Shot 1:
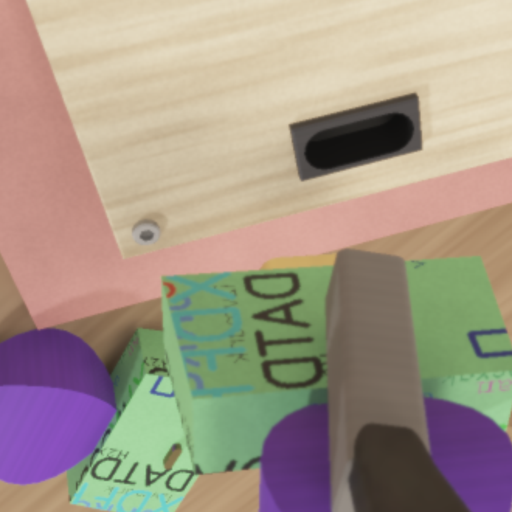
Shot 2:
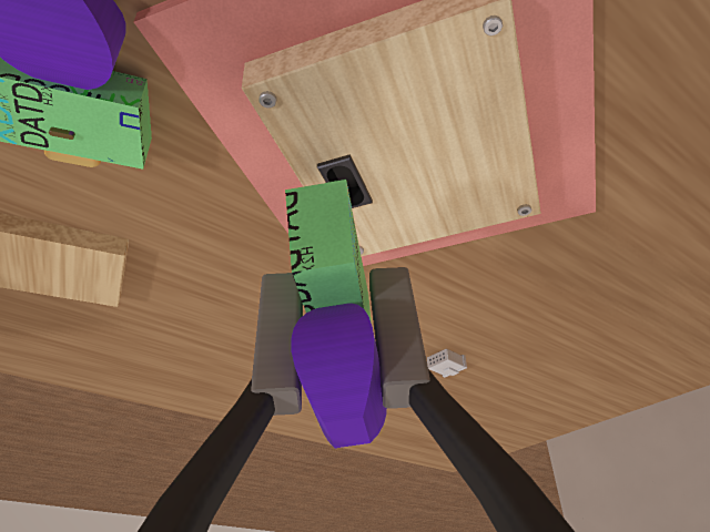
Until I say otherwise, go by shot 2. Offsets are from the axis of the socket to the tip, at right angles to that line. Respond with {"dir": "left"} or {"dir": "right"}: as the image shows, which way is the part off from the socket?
{"dir": "left"}
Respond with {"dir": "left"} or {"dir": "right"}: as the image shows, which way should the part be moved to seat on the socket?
{"dir": "right"}
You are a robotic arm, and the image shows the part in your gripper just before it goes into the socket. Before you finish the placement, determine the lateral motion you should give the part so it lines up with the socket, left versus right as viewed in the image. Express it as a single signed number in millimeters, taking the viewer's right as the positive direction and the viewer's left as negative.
+5 mm
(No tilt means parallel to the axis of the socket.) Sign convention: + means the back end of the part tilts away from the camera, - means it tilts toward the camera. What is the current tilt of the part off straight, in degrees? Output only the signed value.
-4
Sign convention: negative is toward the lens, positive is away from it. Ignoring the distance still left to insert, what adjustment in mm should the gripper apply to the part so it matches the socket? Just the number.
15
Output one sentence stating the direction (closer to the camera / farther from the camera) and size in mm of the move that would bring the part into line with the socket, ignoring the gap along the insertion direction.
Move it 15 mm farther from the camera.
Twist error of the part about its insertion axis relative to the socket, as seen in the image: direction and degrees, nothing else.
clockwise 12°
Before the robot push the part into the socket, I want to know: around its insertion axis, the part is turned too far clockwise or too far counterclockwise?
Too far clockwise
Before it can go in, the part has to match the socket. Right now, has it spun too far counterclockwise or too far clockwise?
clockwise
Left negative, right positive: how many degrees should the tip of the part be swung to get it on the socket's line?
4°
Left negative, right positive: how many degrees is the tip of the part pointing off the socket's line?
-4°
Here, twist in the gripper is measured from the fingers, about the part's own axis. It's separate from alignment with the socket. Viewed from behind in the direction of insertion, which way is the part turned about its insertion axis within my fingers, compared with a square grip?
Anticlockwise
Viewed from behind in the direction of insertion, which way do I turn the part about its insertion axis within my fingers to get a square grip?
Clockwise
